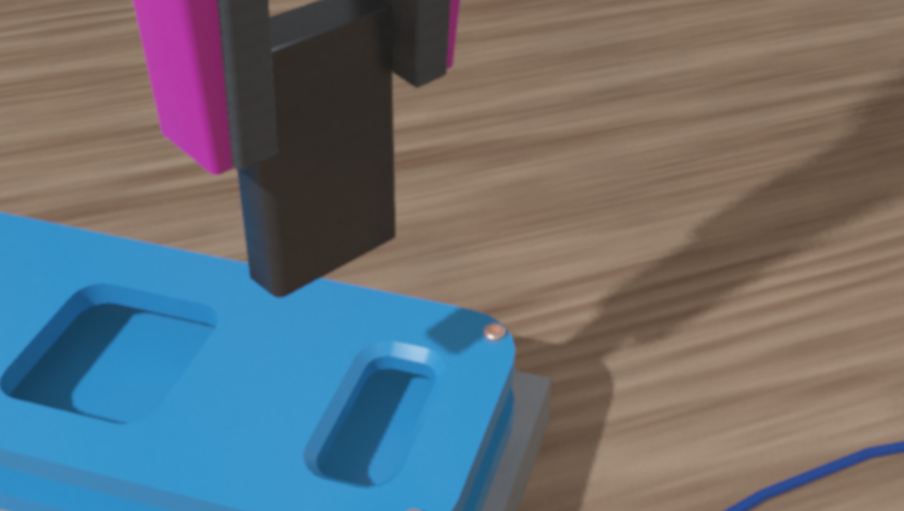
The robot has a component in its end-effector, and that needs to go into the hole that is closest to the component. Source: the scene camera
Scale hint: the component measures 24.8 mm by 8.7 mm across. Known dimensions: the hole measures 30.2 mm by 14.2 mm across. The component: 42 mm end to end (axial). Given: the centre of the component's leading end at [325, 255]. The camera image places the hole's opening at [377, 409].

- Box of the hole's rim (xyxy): [306, 344, 441, 483]
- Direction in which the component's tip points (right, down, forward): [-0.05, 0.82, 0.57]
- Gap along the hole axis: 36 mm
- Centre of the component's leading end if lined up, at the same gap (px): [362, 261]
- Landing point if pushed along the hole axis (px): [344, 404]
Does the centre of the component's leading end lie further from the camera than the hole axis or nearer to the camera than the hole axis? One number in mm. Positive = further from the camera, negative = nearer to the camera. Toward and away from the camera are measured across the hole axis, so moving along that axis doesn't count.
2
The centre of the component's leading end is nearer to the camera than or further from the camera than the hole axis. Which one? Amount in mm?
Further, 2 mm
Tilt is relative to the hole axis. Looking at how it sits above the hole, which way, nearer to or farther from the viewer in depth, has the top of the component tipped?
Away from the viewer
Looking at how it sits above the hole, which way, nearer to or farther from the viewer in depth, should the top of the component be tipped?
Toward the viewer
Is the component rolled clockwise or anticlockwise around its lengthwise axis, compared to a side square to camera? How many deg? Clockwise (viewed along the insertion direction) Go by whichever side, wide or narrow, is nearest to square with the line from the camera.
Anticlockwise, 36 deg
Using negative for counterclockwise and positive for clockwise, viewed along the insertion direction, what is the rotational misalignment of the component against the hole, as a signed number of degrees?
+28°
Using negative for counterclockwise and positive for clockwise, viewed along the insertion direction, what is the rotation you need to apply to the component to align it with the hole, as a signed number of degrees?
-28°
